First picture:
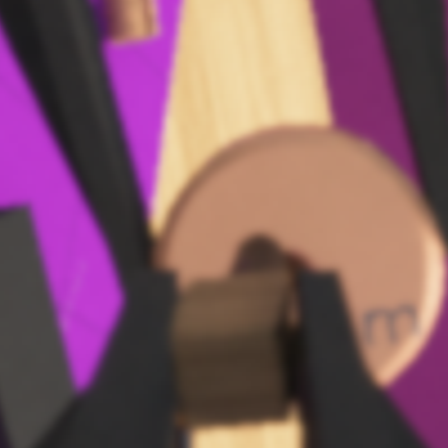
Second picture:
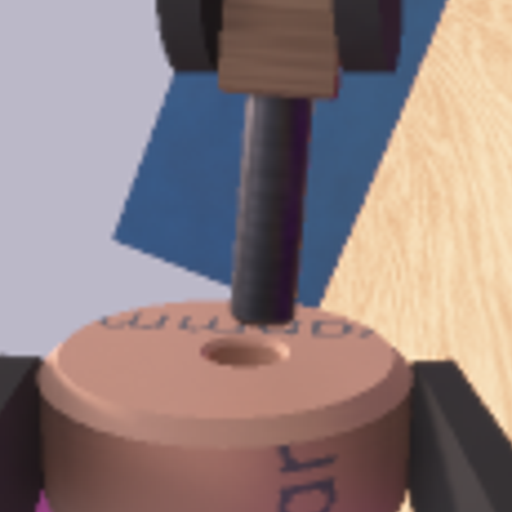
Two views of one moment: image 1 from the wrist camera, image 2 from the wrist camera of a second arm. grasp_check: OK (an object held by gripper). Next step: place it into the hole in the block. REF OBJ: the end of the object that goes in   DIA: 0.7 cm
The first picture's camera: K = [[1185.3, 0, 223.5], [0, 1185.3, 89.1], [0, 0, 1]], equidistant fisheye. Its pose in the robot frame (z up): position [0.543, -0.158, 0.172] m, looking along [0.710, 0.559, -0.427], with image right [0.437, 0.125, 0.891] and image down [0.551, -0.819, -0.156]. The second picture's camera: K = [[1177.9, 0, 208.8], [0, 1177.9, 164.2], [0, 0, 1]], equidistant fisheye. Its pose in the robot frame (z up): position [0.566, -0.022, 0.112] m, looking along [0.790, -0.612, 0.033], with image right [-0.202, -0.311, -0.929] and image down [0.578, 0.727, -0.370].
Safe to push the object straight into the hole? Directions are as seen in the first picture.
No. Swing the object's rear end 2 degrees right and 8 degrees up in the image, pivoting on its tip. Shift the object 3 mm right and 4 mm down in the image. Then push it straight in.

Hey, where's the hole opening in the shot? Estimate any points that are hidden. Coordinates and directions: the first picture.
x=283, y=281

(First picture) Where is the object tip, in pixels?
x=260, y=256

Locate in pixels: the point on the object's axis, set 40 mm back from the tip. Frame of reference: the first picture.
x=230, y=376

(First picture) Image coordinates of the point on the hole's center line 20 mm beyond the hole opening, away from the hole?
x=280, y=312

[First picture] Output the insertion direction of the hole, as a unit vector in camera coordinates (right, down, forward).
[0.07, -0.03, 1.00]

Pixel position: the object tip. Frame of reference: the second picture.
x=261, y=322

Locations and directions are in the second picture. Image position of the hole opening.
x=244, y=350

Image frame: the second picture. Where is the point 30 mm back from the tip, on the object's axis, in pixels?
x=285, y=34

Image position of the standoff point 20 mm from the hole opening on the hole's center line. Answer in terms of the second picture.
x=245, y=172

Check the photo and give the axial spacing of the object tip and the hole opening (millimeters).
5 mm

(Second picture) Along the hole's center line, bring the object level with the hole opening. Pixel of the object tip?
x=261, y=367

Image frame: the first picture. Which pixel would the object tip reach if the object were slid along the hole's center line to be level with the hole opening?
x=262, y=249

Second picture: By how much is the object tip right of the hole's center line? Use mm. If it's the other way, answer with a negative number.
+2

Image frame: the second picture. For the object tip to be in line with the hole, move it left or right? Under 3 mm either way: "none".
none

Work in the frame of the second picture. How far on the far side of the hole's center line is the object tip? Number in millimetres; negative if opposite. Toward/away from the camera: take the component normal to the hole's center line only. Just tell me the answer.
-5
